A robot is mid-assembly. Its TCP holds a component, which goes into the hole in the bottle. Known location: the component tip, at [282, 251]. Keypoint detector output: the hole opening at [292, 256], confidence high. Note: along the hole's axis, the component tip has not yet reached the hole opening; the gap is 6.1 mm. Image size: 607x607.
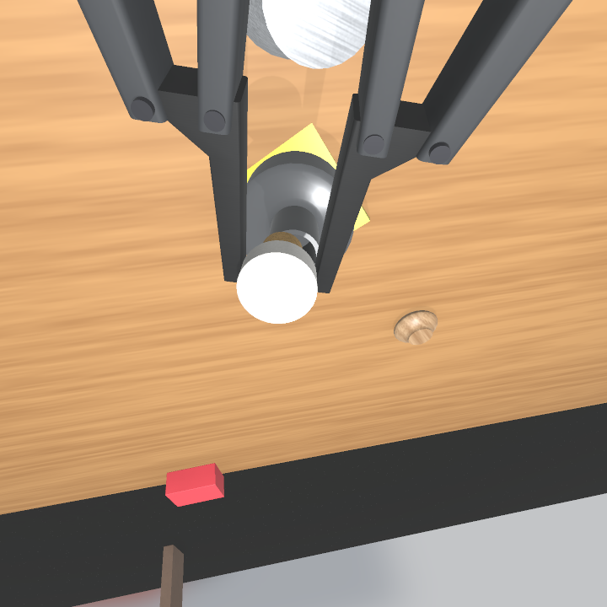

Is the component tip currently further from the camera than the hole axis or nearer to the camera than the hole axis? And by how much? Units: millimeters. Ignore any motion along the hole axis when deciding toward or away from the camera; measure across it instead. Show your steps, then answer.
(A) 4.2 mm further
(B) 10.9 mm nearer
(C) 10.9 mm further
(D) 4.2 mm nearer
Tip at [282, 251], hole at [292, 256]
Gap along the axis ≈ 6.1 mm
Pushed straight in, it lands at [282, 245]
Its miss has a component of 9.9 px nearer to the camera
Scale that way ≈ 2.34 px/mm
Offset = 9.9 / 2.34 = 4.2 mm
Answer: D
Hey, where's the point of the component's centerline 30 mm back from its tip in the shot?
[277, 288]
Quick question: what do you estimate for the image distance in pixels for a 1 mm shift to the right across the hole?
2.5
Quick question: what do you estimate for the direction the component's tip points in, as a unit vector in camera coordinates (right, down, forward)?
[0.00, -0.51, 0.86]
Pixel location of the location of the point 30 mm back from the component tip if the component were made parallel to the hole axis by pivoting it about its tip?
[277, 289]
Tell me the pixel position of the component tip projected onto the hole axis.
[292, 262]
